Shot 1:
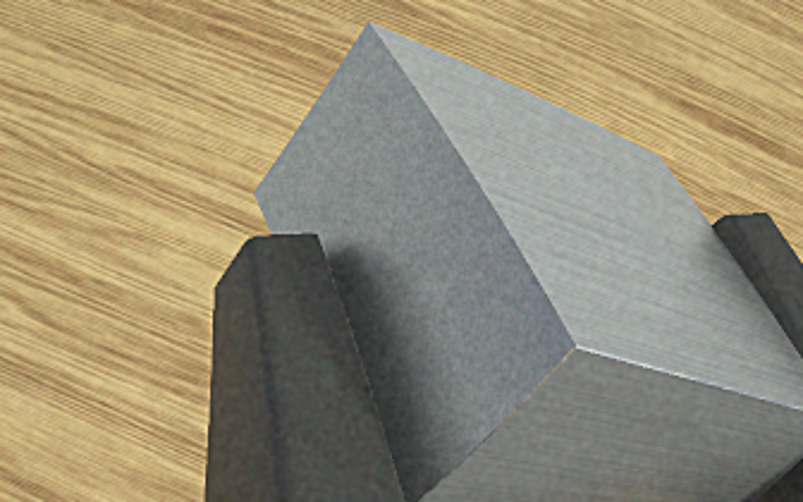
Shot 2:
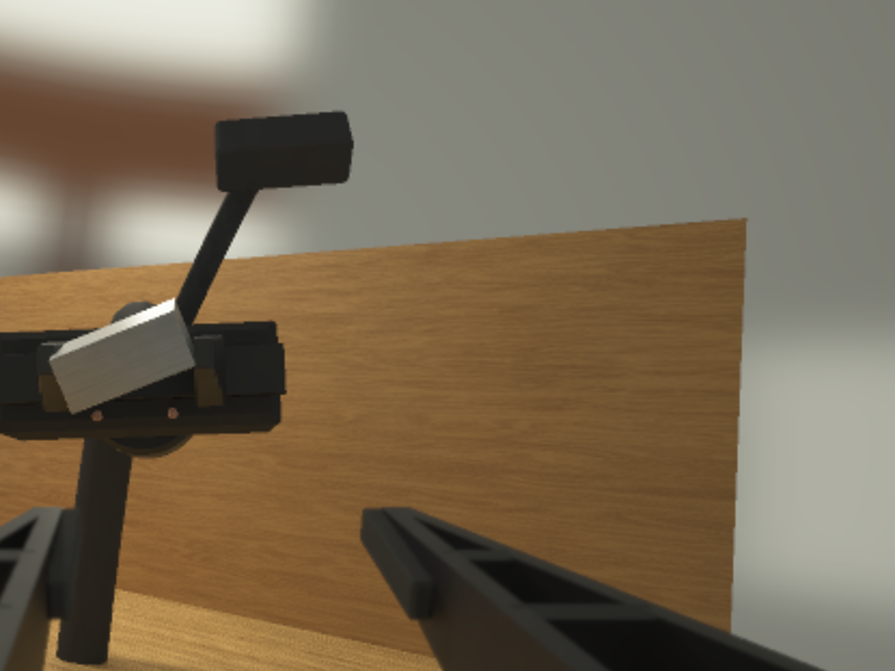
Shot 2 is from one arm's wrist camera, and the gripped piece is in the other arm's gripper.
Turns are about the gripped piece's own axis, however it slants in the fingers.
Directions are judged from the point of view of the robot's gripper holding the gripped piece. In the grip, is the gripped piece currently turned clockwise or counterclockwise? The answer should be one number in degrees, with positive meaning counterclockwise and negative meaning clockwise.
-19.5
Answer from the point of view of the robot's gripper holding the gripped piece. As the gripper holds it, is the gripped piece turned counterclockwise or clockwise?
Clockwise
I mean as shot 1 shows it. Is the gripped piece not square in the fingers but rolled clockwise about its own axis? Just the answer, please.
Yes
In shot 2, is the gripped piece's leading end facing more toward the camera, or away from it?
Toward
